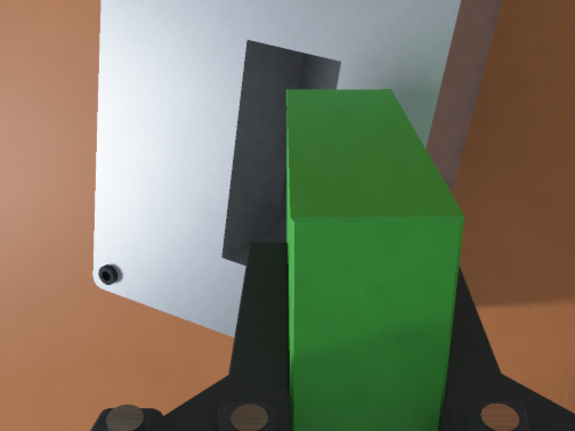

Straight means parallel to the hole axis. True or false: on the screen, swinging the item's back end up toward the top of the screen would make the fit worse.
False
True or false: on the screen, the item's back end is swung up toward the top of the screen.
False
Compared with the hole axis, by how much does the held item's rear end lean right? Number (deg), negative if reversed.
+24.6
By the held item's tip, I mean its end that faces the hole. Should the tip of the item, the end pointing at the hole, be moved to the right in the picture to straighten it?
Yes
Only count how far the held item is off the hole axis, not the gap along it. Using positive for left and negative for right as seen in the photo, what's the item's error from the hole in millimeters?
-21.3 mm
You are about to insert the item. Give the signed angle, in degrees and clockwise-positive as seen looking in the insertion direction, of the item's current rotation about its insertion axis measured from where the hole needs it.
-8.6°
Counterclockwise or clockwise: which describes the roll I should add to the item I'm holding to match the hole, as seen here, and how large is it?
Clockwise, 8.6°.
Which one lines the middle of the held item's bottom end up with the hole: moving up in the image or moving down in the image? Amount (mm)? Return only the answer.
Up, 3.4 mm
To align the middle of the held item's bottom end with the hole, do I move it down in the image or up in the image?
Up
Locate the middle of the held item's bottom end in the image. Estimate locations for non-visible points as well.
[335, 214]
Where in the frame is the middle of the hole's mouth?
[276, 168]
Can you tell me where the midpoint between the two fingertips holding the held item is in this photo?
[347, 285]
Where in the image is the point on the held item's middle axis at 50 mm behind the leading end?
[354, 330]
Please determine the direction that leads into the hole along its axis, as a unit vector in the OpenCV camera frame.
[0.42, -0.39, 0.82]
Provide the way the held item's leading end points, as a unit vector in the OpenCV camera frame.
[0.00, -0.47, 0.88]
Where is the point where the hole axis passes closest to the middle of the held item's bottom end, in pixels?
[243, 186]
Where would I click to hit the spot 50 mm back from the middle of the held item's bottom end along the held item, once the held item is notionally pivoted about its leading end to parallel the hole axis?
[219, 303]
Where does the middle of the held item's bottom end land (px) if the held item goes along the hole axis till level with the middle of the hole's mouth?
[361, 193]
